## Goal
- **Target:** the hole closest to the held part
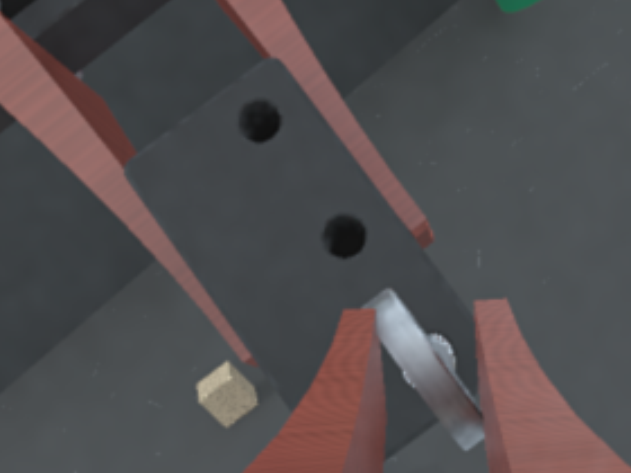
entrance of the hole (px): (432, 356)
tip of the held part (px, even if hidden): (431, 355)
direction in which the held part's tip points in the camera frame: [0.07, 0.06, 1.00]
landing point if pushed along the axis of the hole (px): (432, 355)
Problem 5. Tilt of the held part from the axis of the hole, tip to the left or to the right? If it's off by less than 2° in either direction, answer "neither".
neither
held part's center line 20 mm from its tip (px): (429, 361)
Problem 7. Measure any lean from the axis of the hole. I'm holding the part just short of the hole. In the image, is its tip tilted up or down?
Up
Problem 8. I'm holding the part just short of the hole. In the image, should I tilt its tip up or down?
Down
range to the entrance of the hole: 13.2 cm
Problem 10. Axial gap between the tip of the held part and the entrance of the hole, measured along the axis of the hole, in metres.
Unclear when looking along the axis: roughly 0.0000 to 0.0130 m. A look from the side would help.
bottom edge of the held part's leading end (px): (431, 376)
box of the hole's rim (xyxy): [410, 334, 455, 378]
